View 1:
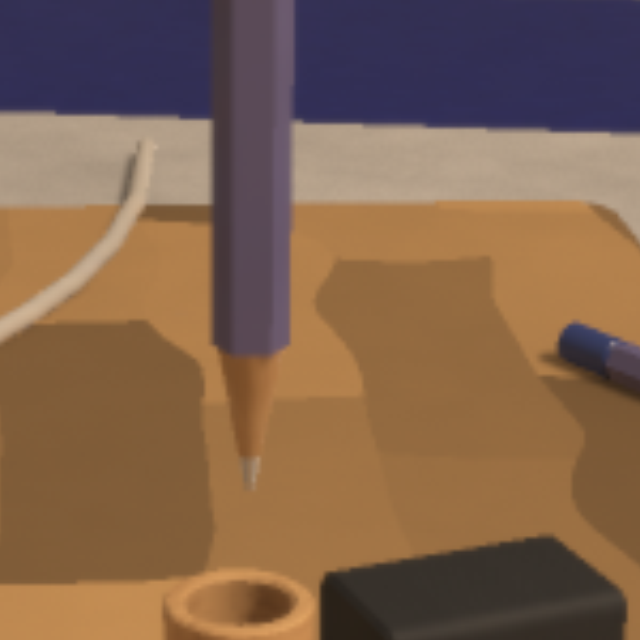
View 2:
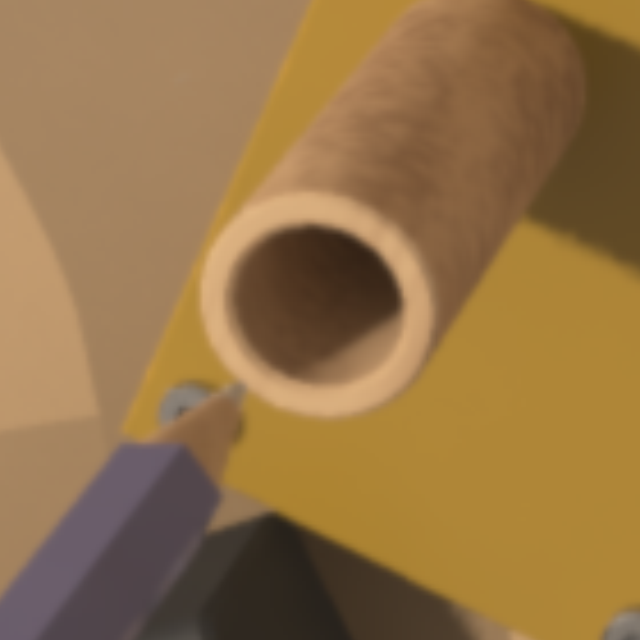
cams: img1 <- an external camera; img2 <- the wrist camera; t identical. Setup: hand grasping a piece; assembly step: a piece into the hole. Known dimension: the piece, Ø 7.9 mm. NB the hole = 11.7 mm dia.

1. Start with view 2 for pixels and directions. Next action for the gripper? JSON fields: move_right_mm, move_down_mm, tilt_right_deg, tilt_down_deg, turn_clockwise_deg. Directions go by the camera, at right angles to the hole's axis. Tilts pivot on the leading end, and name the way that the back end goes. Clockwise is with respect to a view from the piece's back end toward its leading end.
{"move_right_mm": 1.1, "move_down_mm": 0.0, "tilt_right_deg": 0, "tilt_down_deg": 0, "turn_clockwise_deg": 0}
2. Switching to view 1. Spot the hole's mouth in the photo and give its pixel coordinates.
(238, 599)
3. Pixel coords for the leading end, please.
(249, 489)
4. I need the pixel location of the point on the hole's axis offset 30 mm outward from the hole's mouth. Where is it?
(239, 332)
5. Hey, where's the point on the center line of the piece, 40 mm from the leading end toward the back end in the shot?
(251, 106)
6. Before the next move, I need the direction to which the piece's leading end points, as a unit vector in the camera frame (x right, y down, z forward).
[-0.02, 0.88, 0.47]
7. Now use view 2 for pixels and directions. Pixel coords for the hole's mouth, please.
(316, 309)
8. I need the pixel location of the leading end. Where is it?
(241, 386)
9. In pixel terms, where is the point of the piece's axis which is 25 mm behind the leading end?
(109, 562)
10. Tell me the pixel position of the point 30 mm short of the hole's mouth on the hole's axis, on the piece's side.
(172, 507)
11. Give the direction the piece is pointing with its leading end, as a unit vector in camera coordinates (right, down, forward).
[0.45, -0.49, 0.75]
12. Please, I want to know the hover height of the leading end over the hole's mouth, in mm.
13 mm
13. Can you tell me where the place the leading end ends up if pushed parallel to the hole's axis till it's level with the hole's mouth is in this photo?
(300, 306)
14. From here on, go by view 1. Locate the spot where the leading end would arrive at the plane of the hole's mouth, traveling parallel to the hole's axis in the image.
(249, 600)
